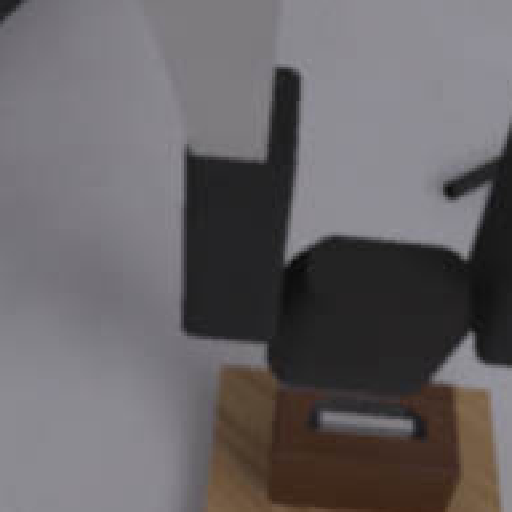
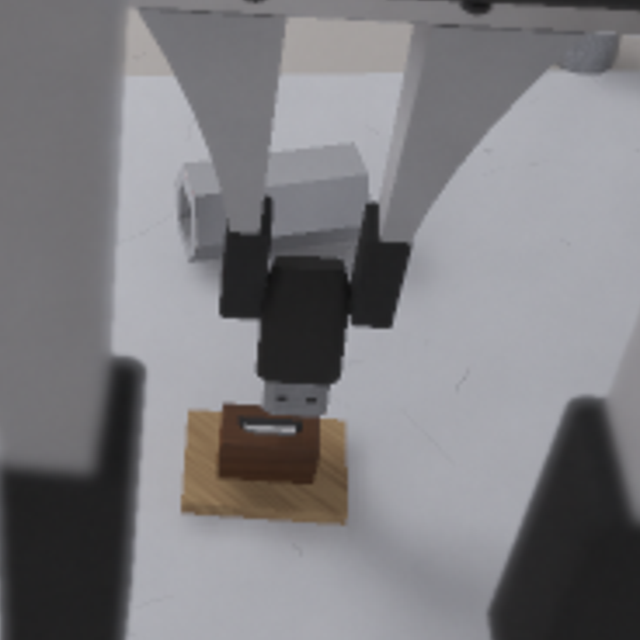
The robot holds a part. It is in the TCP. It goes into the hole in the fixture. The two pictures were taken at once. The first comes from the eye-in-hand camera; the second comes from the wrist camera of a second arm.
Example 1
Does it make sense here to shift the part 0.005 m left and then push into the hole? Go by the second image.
Not yet. Swing the part's top 3° right and 19° towards the camera, pivoting on its lower end. Then make that move, and push it straight in.
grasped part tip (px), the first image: [337, 376]
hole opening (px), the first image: [367, 417]
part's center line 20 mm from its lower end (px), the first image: [362, 326]
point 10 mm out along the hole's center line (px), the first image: [379, 370]
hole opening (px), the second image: [270, 426]
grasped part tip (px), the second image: [294, 411]
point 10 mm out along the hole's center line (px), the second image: [275, 396]
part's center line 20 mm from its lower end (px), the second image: [302, 329]
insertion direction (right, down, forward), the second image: [-0.01, 0.59, 0.81]
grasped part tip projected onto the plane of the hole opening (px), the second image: [291, 430]
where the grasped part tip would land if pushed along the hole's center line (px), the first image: [330, 406]
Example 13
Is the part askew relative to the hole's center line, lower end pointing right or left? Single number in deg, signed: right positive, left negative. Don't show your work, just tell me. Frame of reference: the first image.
-5
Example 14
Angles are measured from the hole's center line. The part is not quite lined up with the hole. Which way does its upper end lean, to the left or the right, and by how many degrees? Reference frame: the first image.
To the right, 5°
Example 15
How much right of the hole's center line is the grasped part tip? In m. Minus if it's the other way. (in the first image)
-0.005
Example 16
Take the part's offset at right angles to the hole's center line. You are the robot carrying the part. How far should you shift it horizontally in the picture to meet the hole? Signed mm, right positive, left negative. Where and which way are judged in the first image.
+5 mm
